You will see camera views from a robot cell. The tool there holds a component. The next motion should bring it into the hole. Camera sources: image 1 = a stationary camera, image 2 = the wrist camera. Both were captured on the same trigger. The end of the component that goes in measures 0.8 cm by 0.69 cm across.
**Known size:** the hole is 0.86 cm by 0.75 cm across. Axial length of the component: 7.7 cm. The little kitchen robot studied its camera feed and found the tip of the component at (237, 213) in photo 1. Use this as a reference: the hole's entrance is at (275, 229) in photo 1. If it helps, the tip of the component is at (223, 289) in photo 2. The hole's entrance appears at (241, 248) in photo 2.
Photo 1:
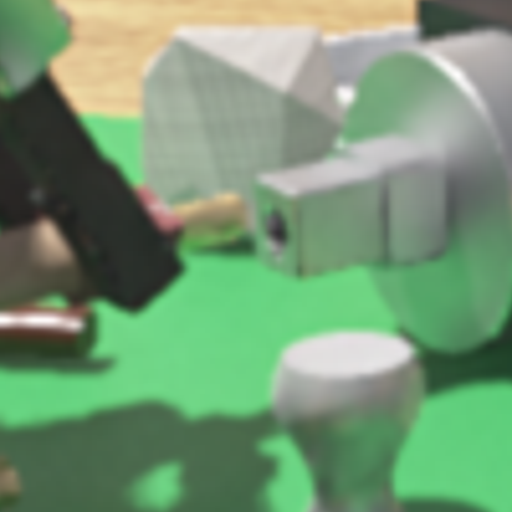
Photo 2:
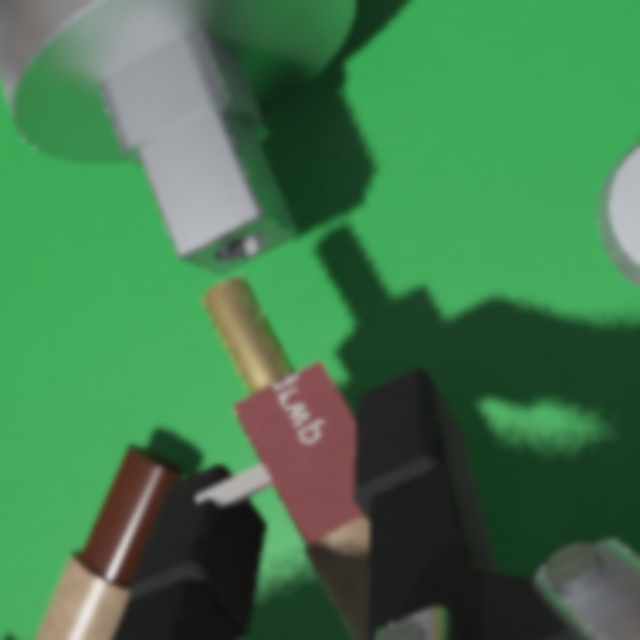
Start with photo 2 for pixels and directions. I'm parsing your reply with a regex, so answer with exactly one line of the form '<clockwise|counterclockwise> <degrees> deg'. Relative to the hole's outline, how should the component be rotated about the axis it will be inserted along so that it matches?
counterclockwise 21 deg

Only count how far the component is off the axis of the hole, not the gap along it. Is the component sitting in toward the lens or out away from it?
in

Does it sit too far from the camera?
No.

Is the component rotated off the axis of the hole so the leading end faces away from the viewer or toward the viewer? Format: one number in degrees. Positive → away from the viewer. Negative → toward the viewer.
+2

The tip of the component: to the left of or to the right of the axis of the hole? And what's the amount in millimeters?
4.4 mm left

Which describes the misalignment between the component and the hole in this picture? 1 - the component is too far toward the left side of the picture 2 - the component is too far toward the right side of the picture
1
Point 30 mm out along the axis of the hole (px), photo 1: (118, 265)
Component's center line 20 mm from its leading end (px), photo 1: (138, 238)
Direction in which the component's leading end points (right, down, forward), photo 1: [0.67, -0.17, 0.72]
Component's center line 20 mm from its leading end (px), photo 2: (291, 418)
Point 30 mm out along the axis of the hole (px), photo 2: (326, 446)
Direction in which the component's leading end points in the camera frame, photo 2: [-0.50, -0.81, 0.32]
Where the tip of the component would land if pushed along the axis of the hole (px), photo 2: (210, 256)
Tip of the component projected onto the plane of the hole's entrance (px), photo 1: (263, 207)

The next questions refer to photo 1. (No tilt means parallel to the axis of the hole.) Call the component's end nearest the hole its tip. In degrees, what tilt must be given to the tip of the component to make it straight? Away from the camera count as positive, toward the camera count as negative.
-5°
